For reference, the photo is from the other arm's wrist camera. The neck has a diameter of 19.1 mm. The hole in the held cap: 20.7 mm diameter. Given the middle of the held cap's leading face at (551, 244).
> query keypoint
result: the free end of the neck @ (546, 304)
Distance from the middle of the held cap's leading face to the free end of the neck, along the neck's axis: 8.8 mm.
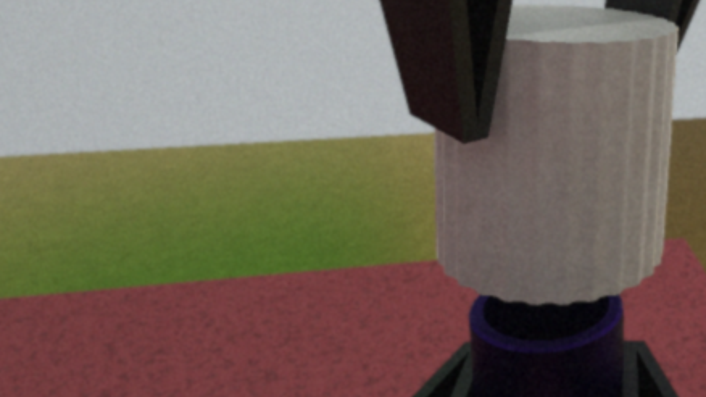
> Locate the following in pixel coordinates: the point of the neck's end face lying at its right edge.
(622, 299)
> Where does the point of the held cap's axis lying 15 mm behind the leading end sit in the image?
(554, 124)
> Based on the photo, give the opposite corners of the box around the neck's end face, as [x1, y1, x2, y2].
[468, 267, 622, 349]
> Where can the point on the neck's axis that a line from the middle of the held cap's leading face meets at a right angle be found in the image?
(544, 239)
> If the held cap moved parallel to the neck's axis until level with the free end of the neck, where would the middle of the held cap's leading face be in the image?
(553, 310)
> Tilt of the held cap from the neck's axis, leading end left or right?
left
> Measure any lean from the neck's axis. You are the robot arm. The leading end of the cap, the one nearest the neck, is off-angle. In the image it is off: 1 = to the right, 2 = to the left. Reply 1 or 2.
2
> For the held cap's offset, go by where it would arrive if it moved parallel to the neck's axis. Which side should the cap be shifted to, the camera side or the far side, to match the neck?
The far side, 1.6 mm.
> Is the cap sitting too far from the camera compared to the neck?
No
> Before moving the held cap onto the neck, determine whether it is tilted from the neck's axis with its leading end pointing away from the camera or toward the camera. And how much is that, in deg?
1° away
